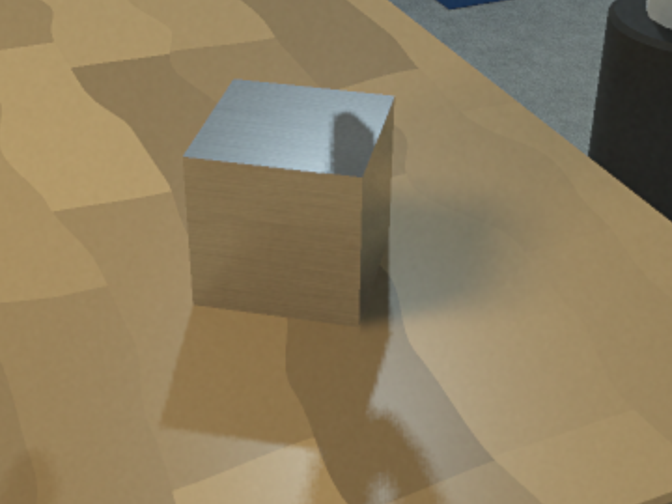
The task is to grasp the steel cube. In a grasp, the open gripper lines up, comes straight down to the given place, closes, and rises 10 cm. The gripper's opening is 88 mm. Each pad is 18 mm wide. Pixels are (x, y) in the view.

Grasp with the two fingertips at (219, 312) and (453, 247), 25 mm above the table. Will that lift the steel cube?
No.
